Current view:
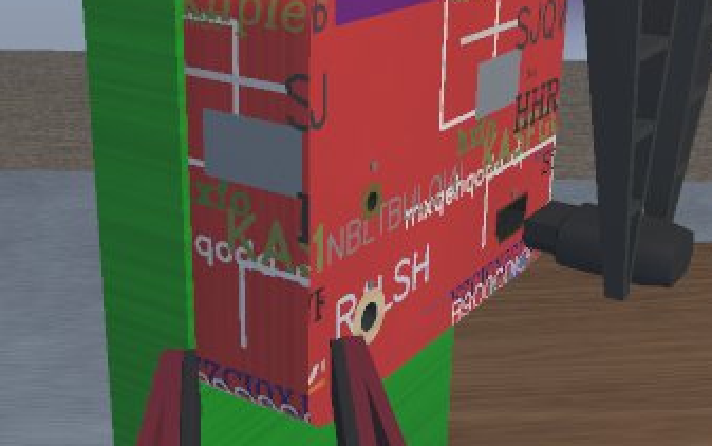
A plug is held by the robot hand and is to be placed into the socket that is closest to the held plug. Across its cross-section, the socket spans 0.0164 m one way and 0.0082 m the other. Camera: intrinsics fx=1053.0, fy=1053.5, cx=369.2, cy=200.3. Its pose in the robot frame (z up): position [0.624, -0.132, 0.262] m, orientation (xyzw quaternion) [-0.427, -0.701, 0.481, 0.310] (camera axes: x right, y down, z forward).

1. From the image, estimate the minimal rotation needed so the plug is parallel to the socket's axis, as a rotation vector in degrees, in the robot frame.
[0, 0, 0]

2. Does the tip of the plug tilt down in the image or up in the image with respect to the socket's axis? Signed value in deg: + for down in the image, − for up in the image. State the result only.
0

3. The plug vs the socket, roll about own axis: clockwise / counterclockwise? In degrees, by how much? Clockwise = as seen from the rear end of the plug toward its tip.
0 deg

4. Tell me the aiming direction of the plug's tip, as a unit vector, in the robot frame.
[-0.10, -0.99, 0.00]

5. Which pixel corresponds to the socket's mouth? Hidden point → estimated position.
(511, 218)

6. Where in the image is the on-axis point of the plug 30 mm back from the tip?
(660, 253)

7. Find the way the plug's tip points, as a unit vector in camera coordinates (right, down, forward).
[-0.84, -0.20, 0.50]

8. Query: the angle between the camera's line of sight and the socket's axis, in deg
68 deg

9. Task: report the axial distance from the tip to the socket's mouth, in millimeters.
6.4 mm

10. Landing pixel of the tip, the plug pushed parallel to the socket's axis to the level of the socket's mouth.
(511, 218)

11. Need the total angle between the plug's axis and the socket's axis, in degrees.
0 deg
